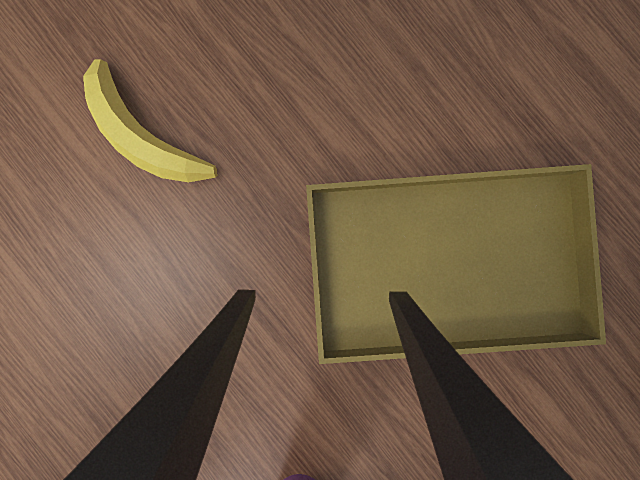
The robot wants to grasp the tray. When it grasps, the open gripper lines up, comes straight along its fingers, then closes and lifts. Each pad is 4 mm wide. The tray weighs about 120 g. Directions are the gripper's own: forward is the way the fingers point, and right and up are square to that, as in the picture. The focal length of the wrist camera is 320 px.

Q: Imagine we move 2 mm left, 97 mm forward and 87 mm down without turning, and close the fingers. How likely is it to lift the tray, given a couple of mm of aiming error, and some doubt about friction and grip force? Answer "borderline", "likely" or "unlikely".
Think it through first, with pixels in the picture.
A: Open fingertips: [284, 330] and [355, 331]
Their height above the table: 8 mm
Way in: clear.
The fingers overlap it by 13 mm from their tips.
Width at the pads: 4 mm
Once gripped, the pads press on it head-on.
Weight: about 120 g
Center of mass: [447, 262]
The pads can hold that.
Answer: likely
